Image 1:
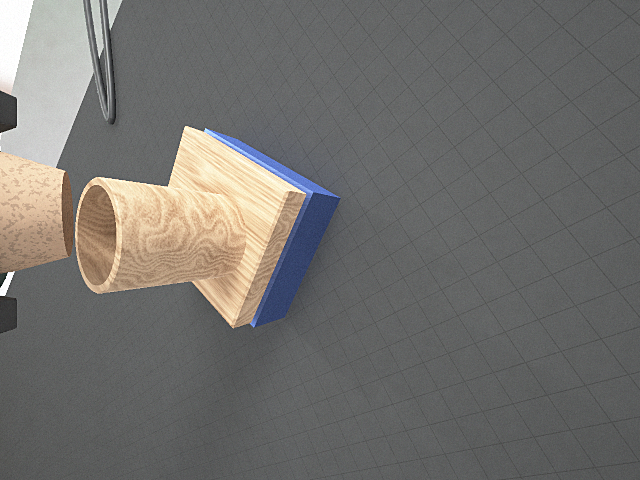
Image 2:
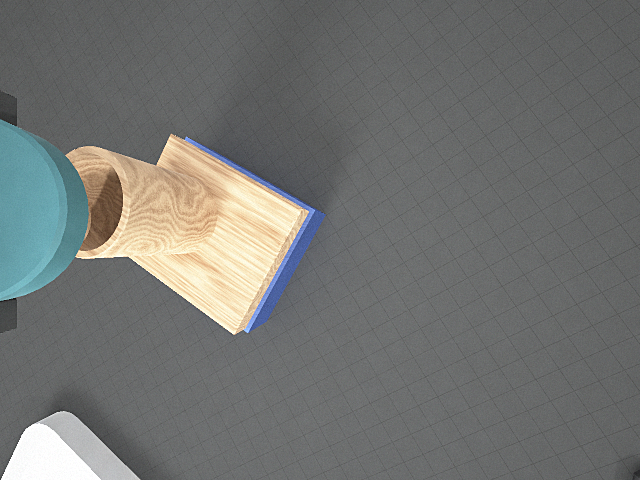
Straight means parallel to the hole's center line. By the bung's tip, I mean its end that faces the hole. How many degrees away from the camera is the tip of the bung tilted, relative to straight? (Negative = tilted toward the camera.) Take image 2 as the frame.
20°
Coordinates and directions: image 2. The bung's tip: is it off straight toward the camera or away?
Away, by 20°.
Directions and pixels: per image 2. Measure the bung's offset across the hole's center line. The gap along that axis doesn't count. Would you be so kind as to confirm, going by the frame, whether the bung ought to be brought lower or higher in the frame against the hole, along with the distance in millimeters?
Higher, 6 mm
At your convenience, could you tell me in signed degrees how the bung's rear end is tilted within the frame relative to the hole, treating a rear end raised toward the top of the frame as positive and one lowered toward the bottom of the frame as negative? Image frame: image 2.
+3°
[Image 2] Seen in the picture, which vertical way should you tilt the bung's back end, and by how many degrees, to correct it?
Down, 3°
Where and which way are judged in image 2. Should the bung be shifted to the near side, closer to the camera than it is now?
Yes
